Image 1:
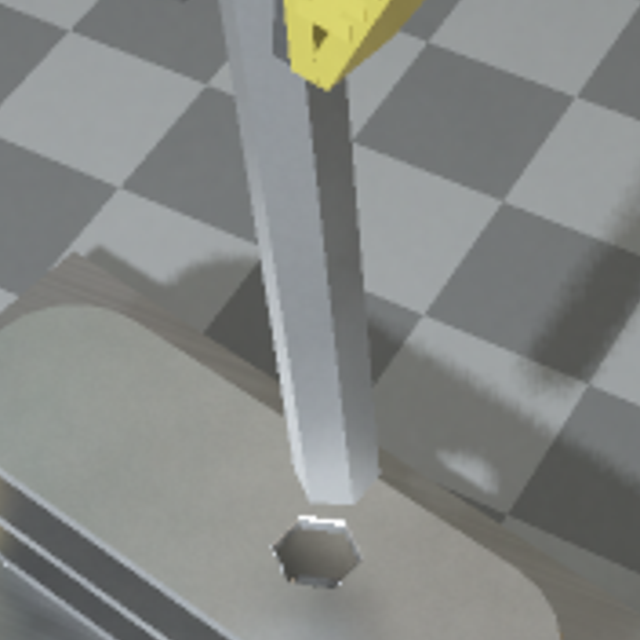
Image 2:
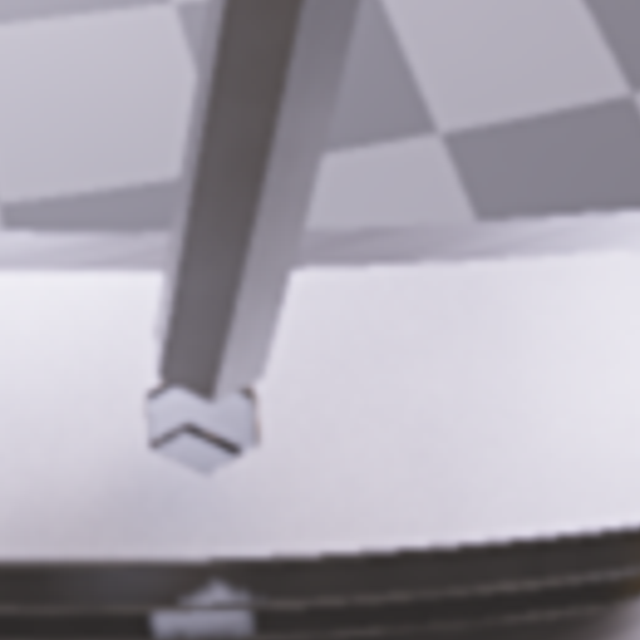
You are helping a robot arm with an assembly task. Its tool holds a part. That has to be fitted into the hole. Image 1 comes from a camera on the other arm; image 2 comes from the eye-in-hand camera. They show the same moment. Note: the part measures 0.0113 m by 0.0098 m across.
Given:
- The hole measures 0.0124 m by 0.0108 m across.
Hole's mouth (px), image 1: [317, 552]
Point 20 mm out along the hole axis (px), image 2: [223, 321]
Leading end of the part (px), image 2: [208, 354]
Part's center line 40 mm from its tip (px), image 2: [275, 37]
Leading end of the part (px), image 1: [336, 472]
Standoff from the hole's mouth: 17.0 mm
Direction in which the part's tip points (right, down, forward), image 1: [0.13, 0.43, 0.89]
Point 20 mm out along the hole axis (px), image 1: [321, 461]
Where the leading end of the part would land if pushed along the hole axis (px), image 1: [331, 548]
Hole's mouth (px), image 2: [203, 418]
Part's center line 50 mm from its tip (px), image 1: [303, 201]
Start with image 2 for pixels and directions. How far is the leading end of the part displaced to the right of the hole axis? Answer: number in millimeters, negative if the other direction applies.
-0.8
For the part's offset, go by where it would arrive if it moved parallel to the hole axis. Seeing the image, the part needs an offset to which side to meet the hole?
The right
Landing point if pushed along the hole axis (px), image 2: [191, 433]
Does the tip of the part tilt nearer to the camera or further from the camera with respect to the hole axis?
Nearer
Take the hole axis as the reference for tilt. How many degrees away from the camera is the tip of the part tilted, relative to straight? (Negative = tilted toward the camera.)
-7°
